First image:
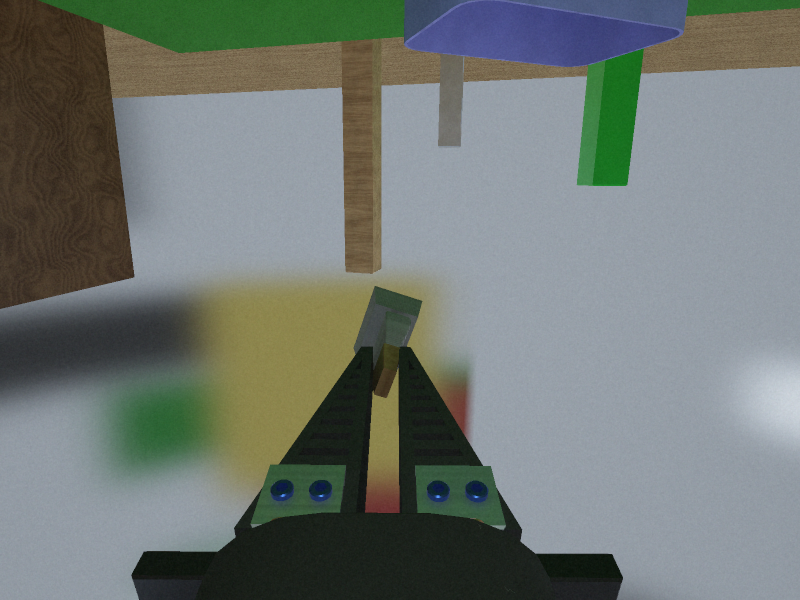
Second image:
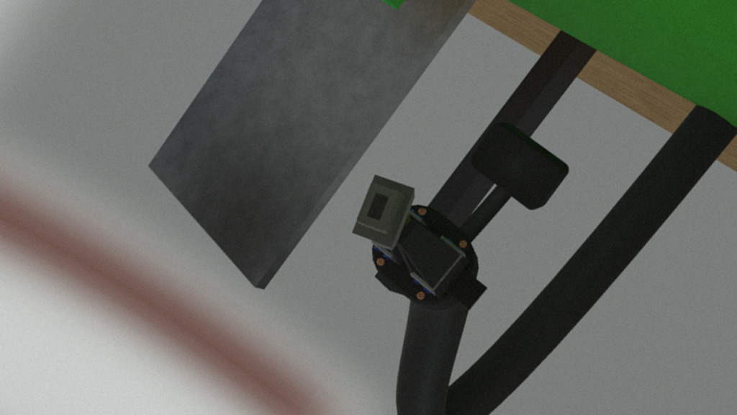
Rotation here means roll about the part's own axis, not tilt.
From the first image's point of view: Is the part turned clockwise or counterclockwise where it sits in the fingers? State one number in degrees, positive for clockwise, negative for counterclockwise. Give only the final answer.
18
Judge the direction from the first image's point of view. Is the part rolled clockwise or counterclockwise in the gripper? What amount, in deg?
clockwise, 18°
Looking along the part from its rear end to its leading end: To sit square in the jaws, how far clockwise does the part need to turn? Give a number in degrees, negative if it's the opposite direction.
-18
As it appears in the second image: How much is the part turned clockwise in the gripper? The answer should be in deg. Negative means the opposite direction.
-18
